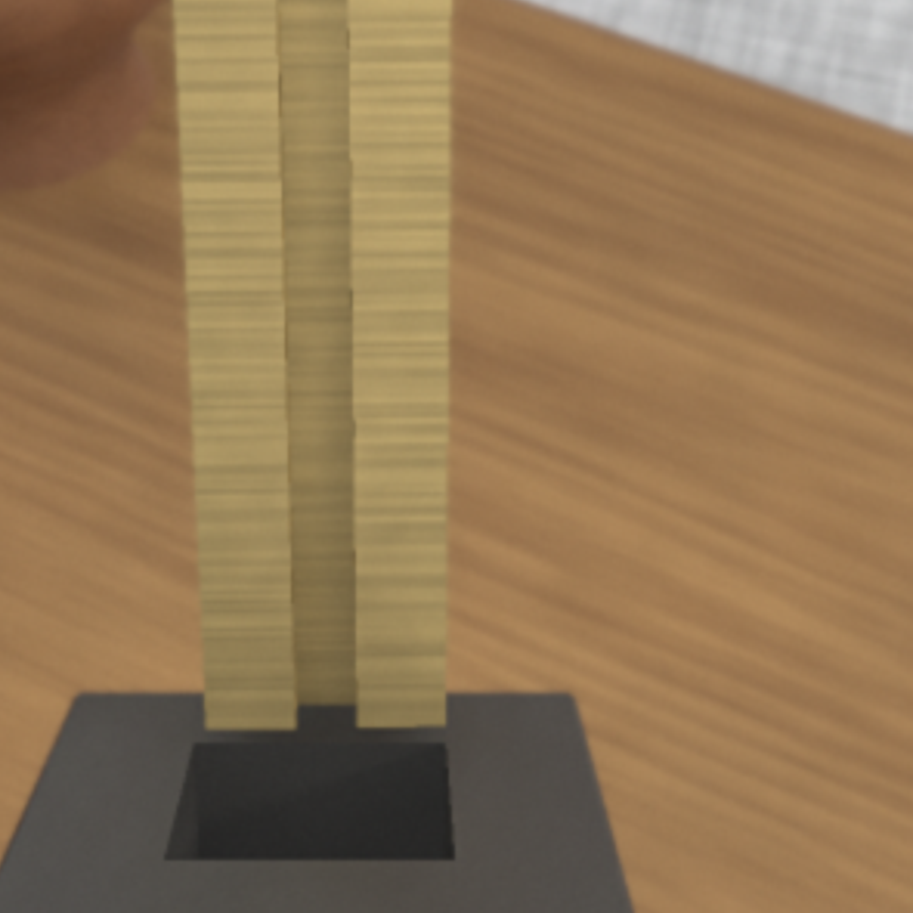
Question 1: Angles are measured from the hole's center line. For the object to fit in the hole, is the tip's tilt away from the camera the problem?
No
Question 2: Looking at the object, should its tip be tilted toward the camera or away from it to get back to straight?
away
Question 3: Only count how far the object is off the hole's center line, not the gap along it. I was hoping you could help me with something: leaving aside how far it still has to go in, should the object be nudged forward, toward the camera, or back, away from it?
forward
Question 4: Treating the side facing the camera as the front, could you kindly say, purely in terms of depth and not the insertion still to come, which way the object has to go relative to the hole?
Toward the front
